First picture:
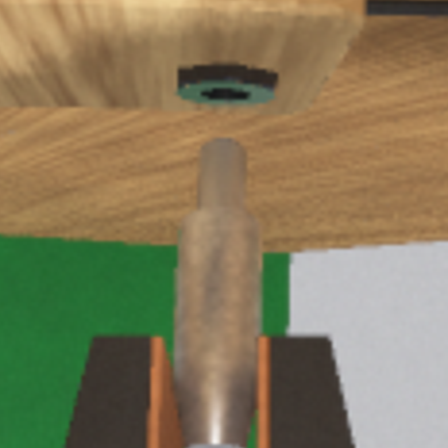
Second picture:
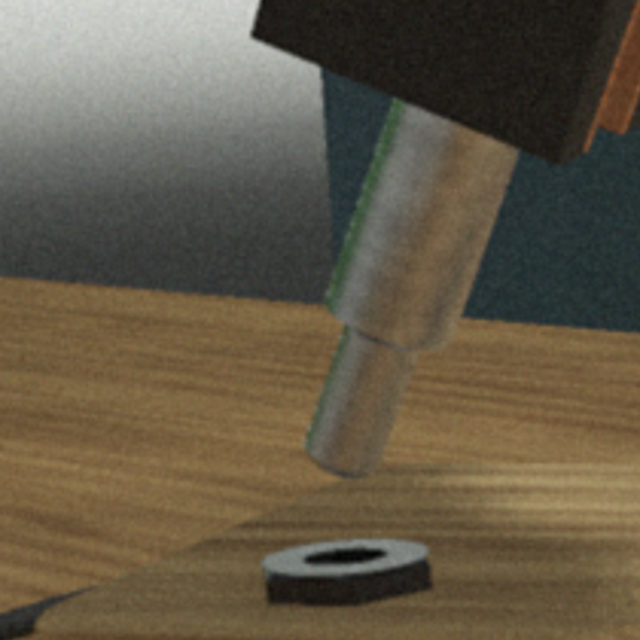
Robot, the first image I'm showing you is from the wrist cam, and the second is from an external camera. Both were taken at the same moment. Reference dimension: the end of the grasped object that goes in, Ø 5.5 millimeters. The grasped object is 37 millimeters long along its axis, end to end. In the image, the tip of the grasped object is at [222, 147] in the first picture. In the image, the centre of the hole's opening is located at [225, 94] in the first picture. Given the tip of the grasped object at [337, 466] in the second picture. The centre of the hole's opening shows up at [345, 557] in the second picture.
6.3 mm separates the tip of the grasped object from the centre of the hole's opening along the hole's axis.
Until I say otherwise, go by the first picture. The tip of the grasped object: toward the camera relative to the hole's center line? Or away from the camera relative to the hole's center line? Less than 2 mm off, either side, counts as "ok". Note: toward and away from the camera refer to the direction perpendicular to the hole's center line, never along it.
ok
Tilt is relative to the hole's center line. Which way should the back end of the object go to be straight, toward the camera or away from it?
Away from the camera, by 25°.
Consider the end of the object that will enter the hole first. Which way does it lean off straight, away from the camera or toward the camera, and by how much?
Away from the camera, 25°
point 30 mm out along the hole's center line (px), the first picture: [216, 350]
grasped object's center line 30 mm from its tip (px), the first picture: [216, 390]
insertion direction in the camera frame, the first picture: [0.03, -1.00, -0.02]
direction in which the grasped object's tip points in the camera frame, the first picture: [-0.01, -0.92, 0.40]
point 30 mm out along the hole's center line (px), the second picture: [312, 125]
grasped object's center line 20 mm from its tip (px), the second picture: [429, 201]
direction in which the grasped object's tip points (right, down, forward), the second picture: [-0.32, 0.92, 0.23]
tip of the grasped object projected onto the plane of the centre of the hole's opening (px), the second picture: [344, 557]
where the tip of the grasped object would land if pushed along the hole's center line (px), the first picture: [225, 94]
